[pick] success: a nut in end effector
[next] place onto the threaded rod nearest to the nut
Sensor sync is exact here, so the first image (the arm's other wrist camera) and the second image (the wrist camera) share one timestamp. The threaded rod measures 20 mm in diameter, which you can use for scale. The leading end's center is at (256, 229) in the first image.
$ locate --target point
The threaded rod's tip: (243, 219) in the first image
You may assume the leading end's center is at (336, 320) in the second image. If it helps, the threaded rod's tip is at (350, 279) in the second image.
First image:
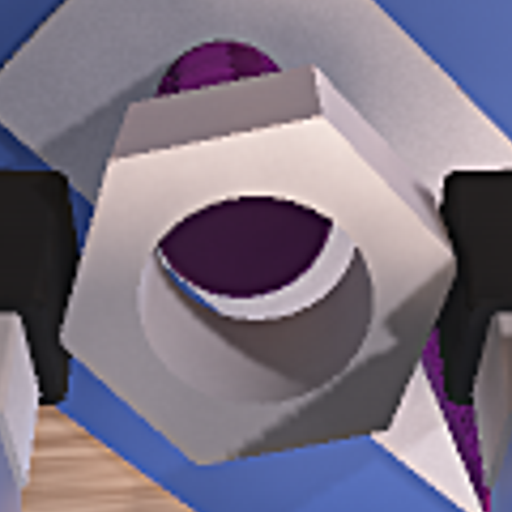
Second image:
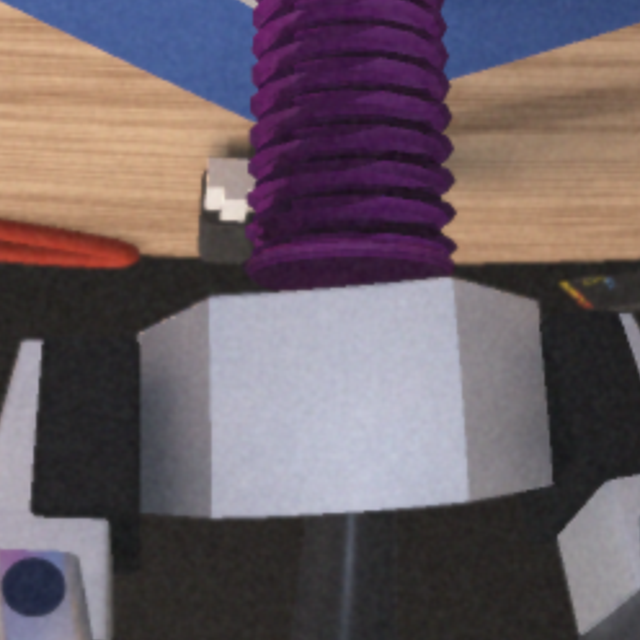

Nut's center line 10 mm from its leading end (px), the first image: (256, 271)
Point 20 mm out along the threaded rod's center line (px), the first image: (258, 304)
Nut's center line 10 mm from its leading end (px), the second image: (342, 429)
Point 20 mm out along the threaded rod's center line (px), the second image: (343, 497)
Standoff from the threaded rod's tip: 3.8 mm
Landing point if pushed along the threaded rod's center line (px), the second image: (337, 279)
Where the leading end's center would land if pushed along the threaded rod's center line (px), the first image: (253, 215)
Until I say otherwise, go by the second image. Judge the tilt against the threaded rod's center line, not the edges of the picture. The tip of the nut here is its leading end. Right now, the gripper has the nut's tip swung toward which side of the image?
Left
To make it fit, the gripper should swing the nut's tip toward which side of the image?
Right
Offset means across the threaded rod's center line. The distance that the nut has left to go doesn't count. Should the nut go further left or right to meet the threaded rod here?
right
